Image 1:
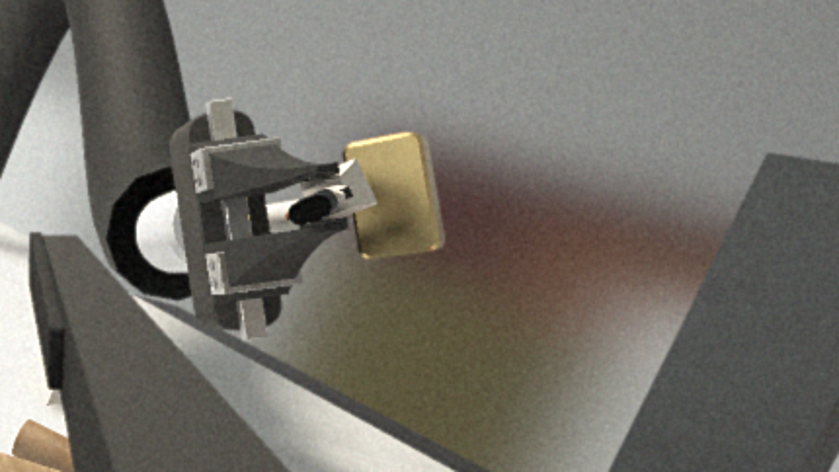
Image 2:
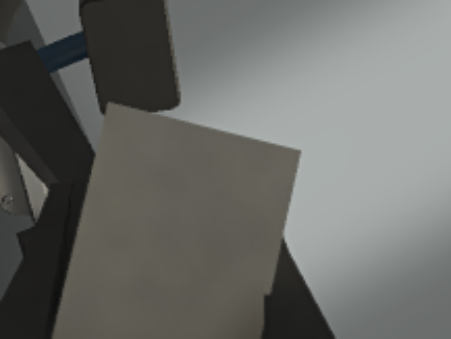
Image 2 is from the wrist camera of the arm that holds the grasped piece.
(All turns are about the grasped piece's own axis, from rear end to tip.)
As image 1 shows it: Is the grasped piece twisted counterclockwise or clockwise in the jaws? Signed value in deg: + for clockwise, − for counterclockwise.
-14
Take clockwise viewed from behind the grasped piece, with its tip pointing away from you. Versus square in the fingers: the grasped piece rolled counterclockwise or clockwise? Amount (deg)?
Clockwise, 14°
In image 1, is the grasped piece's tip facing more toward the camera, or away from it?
Toward
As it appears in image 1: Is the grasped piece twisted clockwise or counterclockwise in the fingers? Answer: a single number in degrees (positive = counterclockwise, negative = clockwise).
+14
